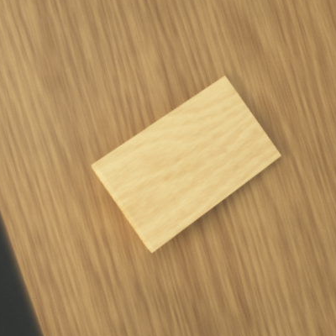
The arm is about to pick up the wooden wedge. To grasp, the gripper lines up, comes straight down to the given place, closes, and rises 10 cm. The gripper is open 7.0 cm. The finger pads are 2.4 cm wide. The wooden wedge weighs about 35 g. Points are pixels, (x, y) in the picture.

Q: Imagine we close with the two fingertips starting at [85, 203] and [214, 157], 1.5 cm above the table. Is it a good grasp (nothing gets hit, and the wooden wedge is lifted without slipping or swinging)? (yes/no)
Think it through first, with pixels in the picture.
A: Way in: clear.
The fingers overlap it by 0.6 cm from their tips.
They meet a corner or a slope.
That's too steep for friction to hold.
Answer: no
